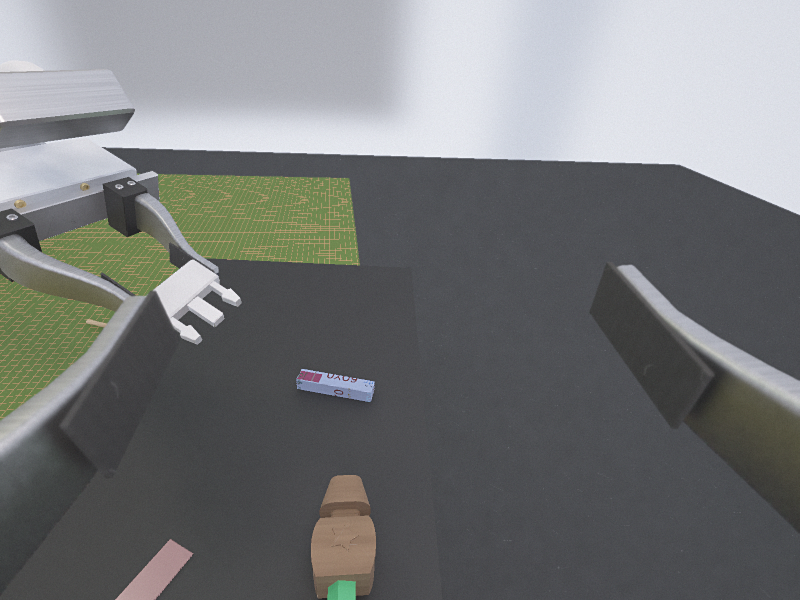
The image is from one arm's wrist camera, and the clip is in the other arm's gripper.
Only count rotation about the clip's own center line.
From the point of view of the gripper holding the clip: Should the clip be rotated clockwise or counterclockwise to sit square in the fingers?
Counterclockwise
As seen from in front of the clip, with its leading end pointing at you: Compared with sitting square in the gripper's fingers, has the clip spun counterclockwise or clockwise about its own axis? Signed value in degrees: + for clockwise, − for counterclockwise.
-17
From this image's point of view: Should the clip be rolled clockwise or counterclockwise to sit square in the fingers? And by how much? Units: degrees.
Clockwise, 17°
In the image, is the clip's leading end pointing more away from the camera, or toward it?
Toward
